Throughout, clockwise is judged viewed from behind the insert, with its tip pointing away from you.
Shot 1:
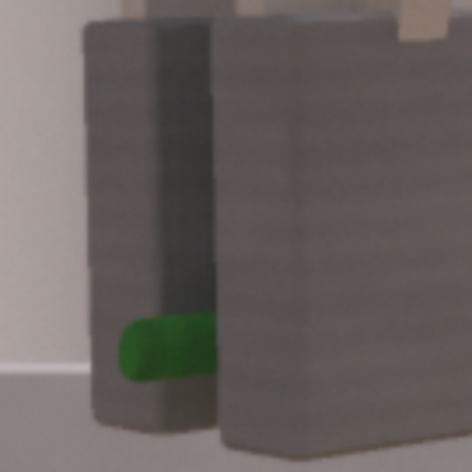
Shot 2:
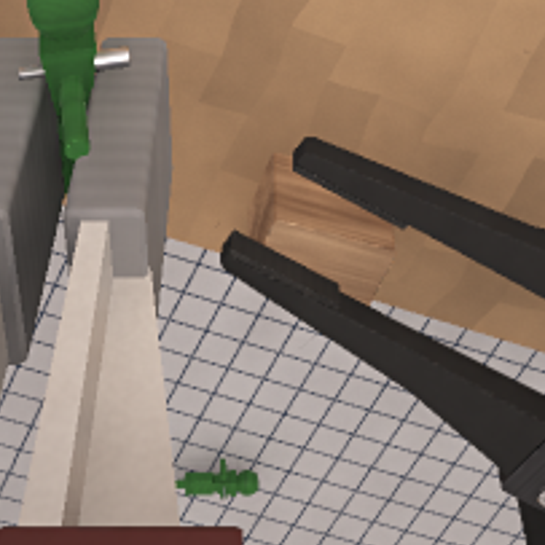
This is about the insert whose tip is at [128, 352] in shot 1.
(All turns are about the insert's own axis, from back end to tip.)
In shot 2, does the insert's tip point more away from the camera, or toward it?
away
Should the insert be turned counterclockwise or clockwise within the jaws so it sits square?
clockwise
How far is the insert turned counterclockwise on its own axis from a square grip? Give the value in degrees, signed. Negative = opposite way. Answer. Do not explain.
+13
